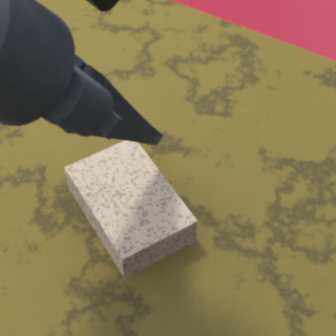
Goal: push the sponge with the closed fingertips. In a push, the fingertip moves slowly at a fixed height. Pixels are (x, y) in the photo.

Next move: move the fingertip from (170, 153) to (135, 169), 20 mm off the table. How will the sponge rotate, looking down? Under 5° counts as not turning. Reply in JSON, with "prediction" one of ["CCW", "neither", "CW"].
{"prediction": "CCW"}

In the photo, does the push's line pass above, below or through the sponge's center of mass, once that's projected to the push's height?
Above it

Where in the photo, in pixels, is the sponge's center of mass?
(129, 203)

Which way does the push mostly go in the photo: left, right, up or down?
left
